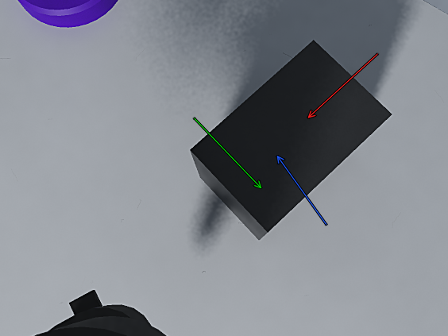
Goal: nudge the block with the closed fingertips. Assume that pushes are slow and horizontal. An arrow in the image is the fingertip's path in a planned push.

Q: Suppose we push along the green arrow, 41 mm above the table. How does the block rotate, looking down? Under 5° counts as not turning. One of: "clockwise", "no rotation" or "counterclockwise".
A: counterclockwise
